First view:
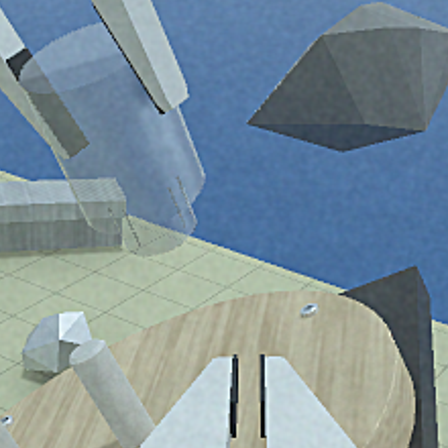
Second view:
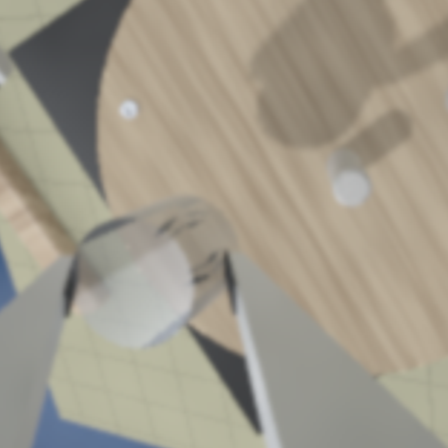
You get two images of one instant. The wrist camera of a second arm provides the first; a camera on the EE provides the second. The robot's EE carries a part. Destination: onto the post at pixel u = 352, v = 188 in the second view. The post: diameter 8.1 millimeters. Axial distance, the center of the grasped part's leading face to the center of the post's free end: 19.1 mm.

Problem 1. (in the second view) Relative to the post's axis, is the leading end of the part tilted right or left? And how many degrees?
right, 15°
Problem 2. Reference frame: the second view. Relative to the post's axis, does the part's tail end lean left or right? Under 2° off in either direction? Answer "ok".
left
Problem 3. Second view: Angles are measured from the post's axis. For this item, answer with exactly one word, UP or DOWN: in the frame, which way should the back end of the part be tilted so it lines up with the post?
DOWN
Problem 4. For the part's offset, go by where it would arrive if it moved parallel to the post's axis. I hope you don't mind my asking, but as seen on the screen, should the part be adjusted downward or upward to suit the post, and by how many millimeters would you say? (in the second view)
Upward, 7.1 mm
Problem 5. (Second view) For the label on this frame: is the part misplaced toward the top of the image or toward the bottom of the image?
Bottom
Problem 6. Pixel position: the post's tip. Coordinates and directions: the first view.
(84, 348)
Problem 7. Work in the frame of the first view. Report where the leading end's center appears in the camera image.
(161, 233)
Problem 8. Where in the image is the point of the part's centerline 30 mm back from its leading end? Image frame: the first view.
(94, 80)
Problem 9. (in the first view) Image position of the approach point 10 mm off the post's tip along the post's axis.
(59, 306)
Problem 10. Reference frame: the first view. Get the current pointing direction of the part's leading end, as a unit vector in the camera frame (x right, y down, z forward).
[0.28, 0.70, 0.65]
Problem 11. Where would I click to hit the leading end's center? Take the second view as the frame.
(199, 243)
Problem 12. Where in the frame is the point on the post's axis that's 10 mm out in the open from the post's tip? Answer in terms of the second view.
(357, 200)
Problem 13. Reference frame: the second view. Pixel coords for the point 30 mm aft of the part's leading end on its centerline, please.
(140, 278)
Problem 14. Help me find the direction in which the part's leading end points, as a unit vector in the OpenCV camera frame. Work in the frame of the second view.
[0.36, -0.23, 0.91]
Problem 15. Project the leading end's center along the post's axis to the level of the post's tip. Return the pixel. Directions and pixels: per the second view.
(205, 216)
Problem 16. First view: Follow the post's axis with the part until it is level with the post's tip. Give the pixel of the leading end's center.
(211, 323)
